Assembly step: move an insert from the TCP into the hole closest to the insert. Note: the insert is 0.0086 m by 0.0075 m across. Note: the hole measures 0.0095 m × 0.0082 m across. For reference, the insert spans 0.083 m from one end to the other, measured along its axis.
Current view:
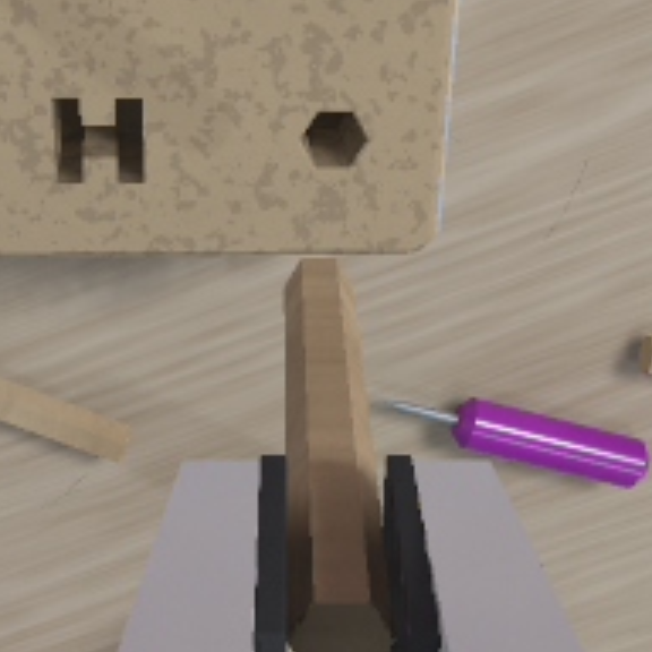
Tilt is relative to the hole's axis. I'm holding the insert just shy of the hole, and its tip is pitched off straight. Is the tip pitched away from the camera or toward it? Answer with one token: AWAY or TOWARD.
AWAY

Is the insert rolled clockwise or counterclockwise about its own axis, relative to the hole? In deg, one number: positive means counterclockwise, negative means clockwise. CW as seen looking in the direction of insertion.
1

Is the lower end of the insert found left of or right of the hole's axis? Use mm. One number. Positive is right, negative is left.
-7.0

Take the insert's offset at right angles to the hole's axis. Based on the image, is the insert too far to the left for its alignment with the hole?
Yes

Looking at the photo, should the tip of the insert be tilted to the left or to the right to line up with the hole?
To the left.

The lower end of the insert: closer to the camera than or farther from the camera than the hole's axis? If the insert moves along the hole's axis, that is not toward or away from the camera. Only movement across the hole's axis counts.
farther

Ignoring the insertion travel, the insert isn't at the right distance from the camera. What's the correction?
Bring it closer to the camera.
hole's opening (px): [333, 141]
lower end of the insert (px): [318, 285]
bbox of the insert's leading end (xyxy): [286, 257, 350, 313]
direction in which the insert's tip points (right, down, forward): [0.00, -0.46, 0.89]
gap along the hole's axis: 31.0 mm
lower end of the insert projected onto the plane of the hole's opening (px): [297, 193]
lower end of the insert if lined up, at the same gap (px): [360, 227]
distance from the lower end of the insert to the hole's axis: 9.2 mm
